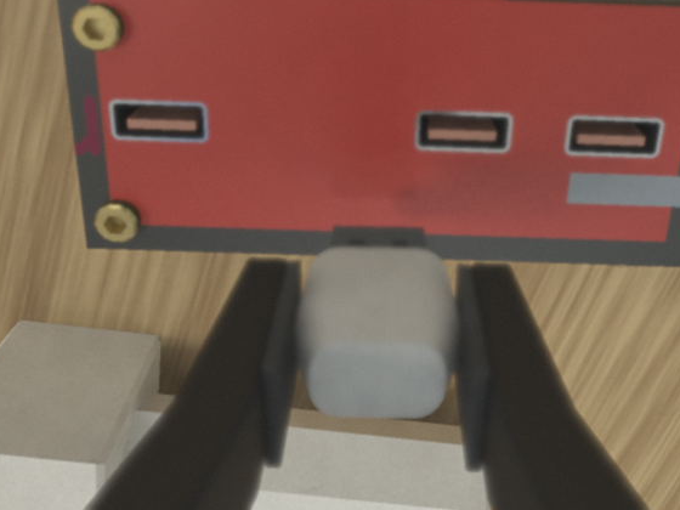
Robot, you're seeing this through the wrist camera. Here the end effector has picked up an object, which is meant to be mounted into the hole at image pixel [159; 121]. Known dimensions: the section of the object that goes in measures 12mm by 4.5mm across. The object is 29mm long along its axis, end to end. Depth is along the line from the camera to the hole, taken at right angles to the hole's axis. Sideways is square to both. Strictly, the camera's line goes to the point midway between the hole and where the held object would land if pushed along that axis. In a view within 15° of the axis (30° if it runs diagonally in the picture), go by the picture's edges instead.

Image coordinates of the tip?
x=377, y=242
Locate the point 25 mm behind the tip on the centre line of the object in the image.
x=377, y=352
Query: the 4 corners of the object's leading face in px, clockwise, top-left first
x=332, y=224, x=424, y=226, x=422, y=259, x=332, y=257
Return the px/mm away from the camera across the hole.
6.4
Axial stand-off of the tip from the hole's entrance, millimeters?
10.3 mm
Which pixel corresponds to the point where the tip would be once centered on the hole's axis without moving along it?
x=130, y=154
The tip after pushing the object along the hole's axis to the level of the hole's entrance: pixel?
x=379, y=200
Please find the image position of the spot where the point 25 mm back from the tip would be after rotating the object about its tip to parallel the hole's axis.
x=372, y=398
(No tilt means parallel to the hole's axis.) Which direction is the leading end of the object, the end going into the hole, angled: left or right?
right
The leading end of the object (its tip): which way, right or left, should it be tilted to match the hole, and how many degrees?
Left, 3°
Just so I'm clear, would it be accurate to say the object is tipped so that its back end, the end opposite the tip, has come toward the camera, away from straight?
Yes
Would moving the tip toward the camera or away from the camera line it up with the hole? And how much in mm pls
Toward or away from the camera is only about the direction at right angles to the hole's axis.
toward, 0.4 mm
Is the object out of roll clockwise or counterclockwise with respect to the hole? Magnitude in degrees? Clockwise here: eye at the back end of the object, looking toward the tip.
counterclockwise, 1 deg
